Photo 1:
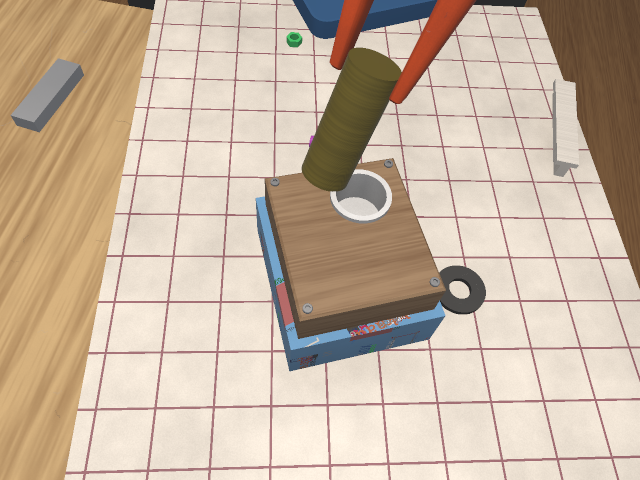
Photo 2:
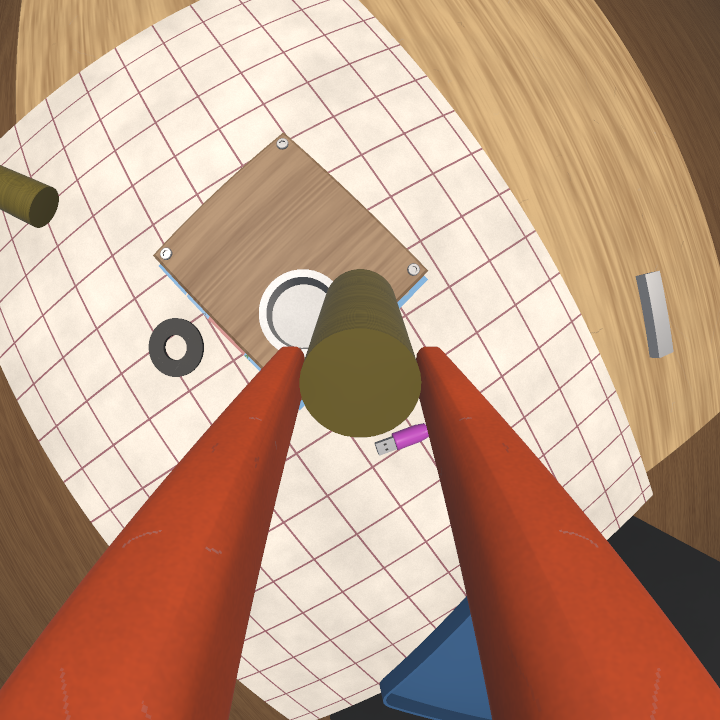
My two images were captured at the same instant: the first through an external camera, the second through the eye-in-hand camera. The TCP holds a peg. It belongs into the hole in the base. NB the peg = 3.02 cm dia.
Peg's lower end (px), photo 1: [324, 174]
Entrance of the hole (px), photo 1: [361, 194]
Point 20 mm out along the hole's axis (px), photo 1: [365, 174]
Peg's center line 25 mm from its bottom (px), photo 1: [339, 142]
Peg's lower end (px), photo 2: [360, 304]
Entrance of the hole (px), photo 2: [302, 312]
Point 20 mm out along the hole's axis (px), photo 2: [301, 309]
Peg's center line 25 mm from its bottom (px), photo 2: [360, 321]
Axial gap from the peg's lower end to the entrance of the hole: 5.5 mm
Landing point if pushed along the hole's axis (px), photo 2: [358, 305]
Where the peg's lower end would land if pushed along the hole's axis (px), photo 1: [324, 179]
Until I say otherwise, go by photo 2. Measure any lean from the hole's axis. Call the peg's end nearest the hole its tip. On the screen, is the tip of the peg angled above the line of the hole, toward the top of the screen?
Yes
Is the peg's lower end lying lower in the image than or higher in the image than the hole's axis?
Higher
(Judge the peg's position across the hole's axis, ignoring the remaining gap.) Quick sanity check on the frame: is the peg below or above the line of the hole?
Above
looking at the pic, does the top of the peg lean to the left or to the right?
left
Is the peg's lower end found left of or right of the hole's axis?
Right
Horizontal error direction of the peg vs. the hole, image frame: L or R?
R
